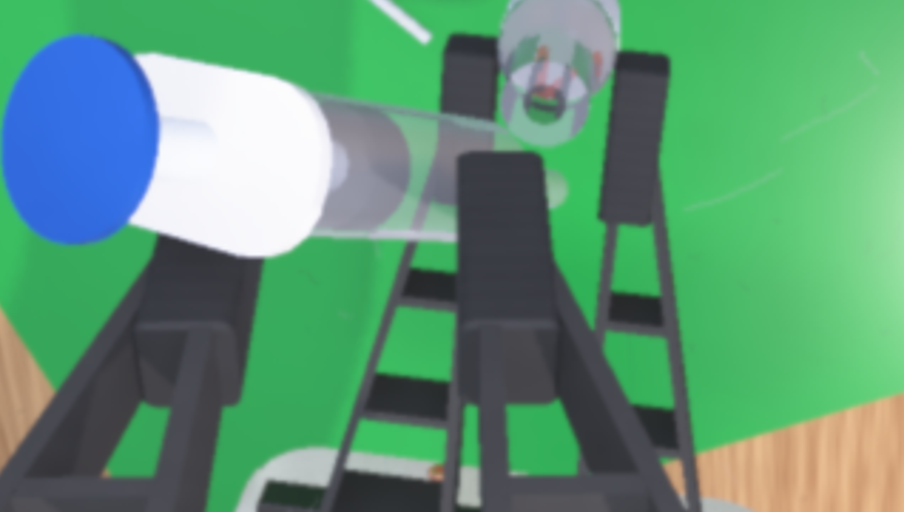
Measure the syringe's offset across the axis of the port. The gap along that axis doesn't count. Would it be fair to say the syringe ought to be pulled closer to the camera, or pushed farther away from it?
pulled
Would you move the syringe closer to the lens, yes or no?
Yes
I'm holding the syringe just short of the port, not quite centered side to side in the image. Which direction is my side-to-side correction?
Leftward.
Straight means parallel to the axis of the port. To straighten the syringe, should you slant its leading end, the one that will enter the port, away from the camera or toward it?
toward
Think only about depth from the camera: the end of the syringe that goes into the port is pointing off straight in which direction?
Away from the camera
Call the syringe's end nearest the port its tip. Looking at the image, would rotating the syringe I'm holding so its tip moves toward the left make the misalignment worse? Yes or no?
No
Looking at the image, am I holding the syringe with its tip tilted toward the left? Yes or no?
No
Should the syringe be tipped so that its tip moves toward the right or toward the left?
Its tip should move toward the left.
